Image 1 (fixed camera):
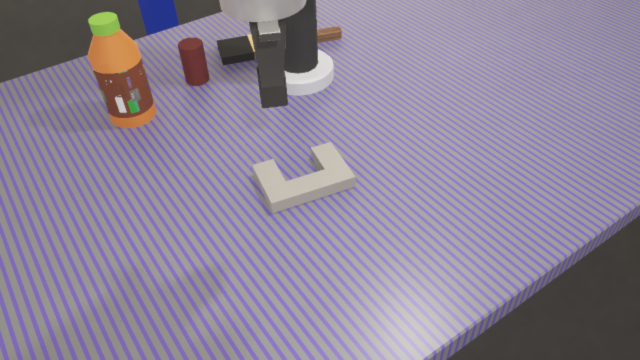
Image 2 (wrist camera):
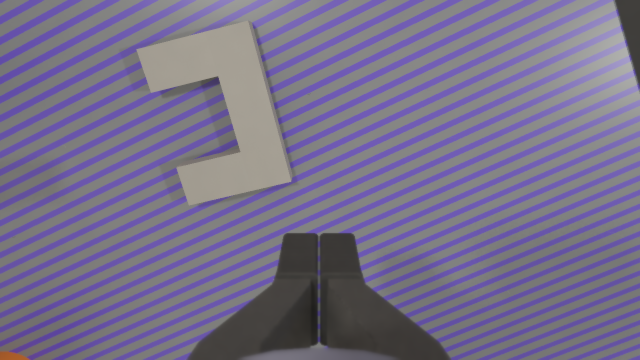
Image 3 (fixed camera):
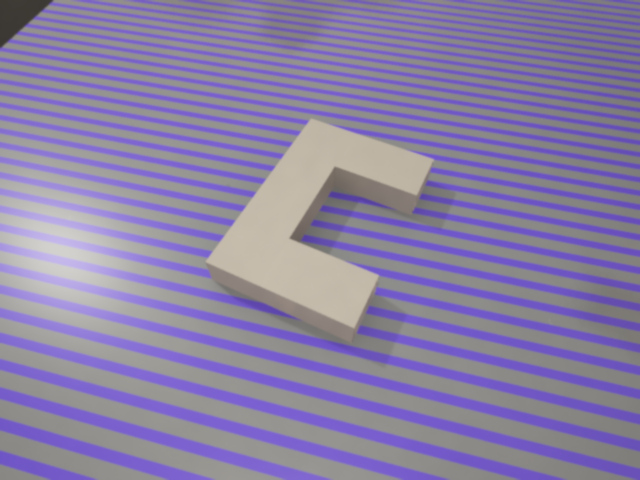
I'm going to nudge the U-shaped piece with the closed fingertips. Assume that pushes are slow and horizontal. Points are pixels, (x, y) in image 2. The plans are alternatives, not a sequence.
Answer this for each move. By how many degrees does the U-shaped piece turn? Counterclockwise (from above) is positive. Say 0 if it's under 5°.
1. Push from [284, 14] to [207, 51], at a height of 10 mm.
30
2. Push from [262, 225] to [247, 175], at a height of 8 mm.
0
